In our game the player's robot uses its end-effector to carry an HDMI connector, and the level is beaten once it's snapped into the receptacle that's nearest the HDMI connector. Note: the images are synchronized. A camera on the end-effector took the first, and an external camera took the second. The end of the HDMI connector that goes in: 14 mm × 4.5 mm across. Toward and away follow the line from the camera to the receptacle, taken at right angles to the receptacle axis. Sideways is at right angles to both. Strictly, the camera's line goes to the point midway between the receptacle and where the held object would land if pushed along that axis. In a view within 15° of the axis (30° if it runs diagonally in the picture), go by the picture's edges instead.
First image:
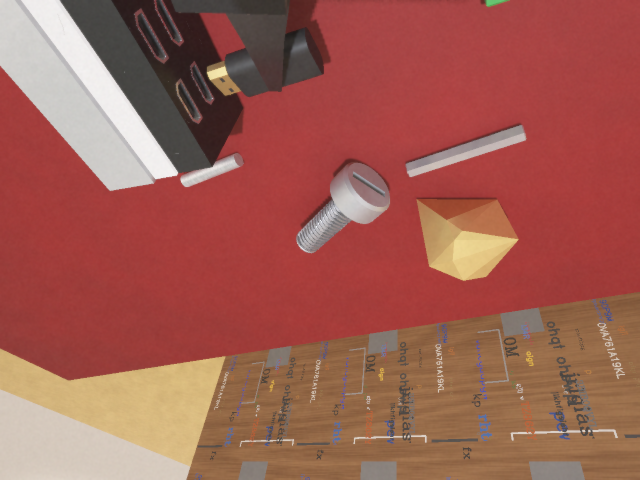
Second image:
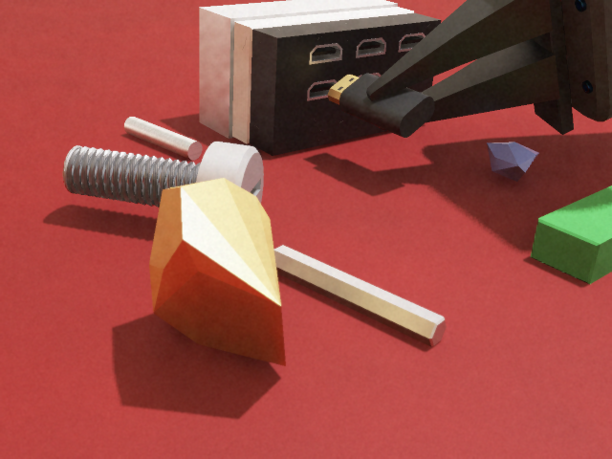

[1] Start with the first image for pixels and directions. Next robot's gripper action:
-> Swing the HDMI connector's tail end 3° down in the image, pivoting on its tip. Roll it 26° clockwise, as seen from its tail end. Move the HDMI connector 0.9 mm up in the image and 3.8 mm farther from the camera. Then slide it straight in.
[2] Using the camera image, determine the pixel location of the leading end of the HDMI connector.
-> (217, 83)
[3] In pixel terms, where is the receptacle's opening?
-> (201, 84)
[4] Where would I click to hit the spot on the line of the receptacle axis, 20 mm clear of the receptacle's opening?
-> (246, 73)
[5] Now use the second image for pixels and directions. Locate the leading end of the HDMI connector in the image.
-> (339, 85)
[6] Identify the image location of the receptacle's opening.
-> (323, 89)
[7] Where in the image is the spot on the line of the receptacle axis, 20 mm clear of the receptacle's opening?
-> (356, 103)
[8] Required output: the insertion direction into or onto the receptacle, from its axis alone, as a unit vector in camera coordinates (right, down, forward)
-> [-0.62, -0.38, 0.69]
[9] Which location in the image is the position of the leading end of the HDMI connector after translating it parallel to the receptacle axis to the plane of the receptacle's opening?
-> (325, 80)
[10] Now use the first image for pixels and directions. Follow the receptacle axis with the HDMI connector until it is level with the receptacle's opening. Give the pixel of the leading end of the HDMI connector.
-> (197, 88)
